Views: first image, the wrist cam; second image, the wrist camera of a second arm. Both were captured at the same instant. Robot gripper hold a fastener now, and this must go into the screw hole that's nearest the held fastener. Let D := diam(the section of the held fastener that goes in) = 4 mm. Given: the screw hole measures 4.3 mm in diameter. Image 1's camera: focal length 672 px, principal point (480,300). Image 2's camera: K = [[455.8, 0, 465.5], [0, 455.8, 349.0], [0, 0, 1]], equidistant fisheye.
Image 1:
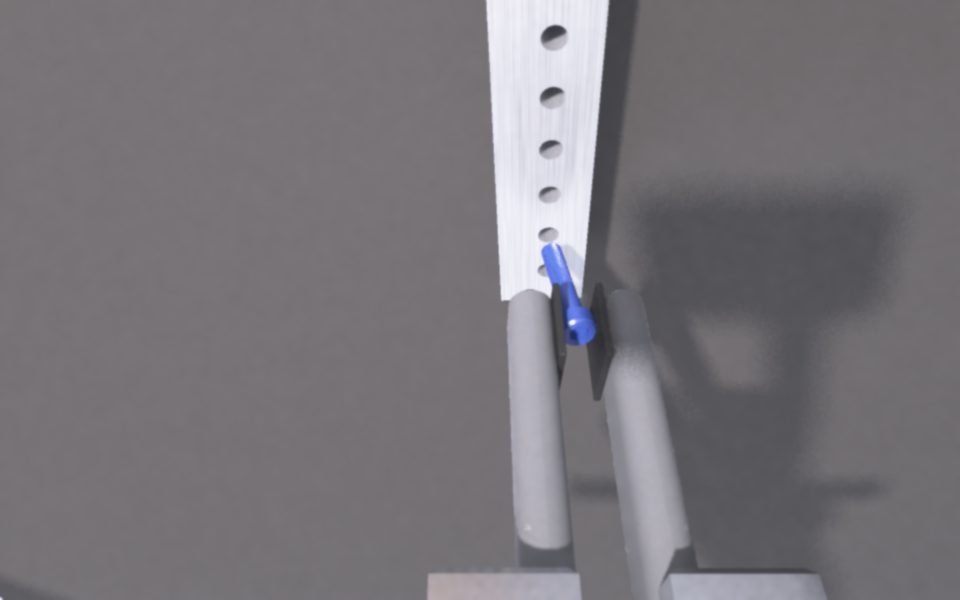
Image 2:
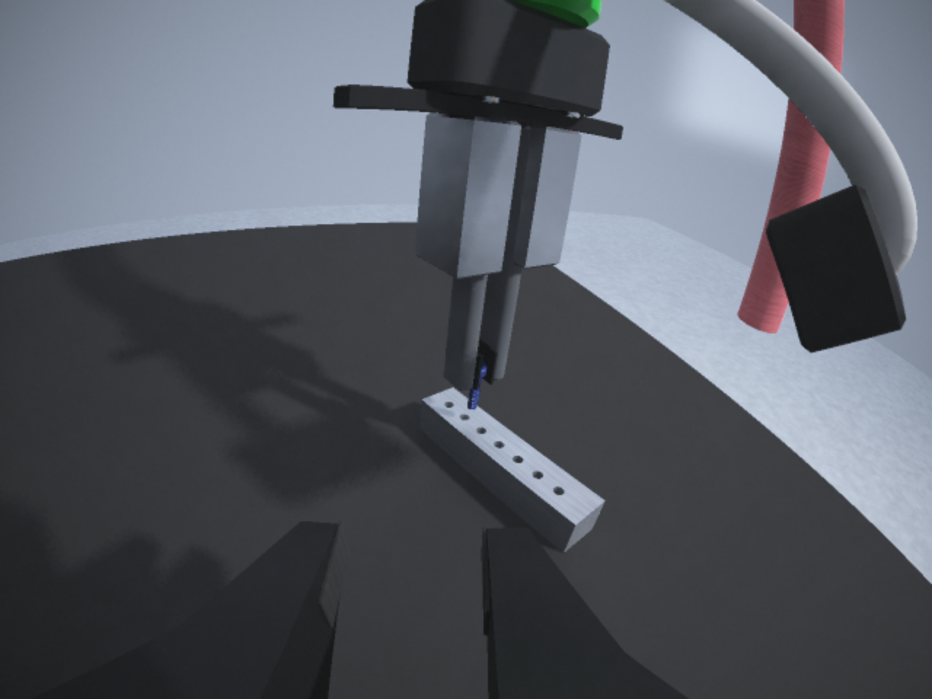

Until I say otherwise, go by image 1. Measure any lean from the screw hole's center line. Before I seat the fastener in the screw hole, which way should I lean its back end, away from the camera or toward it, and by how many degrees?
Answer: Away from the camera, by 8 degrees.
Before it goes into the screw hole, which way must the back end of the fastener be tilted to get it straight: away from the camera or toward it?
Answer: The back end must be tilted 8° away from the camera.
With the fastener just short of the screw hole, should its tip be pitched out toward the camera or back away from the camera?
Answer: Out toward the camera
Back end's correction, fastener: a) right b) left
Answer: b
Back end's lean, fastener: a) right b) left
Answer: a
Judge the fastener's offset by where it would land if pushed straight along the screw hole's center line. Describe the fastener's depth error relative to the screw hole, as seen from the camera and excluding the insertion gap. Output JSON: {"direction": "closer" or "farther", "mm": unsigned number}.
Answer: {"direction": "closer", "mm": 3.2}
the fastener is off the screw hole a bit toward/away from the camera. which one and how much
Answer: toward, 3.2 mm
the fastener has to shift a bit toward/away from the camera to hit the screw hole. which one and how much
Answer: away, 3.2 mm
